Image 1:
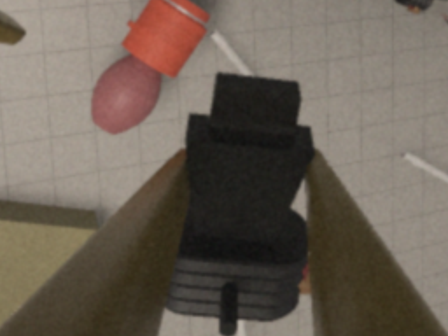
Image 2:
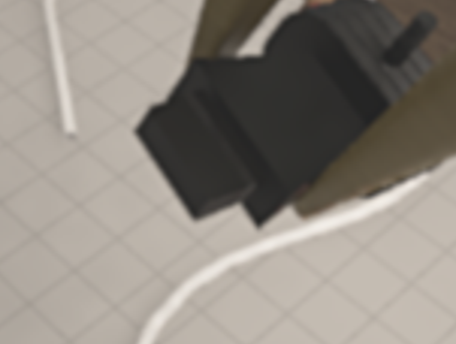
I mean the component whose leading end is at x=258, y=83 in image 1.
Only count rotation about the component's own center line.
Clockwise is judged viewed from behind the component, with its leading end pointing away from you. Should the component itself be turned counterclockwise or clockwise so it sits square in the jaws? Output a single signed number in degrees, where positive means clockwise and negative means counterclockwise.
-3
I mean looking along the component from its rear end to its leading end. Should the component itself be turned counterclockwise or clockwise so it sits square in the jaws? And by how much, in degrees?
3° counterclockwise
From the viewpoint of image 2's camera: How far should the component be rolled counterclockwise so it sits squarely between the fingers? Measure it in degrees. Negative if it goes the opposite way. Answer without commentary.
-3
